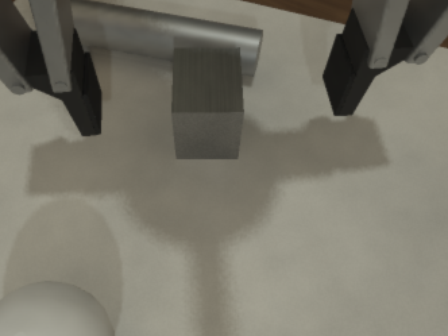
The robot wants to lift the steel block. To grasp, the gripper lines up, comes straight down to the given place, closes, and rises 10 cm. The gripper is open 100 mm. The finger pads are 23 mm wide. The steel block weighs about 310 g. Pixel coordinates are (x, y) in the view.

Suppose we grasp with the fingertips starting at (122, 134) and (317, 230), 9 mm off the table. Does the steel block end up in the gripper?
No.
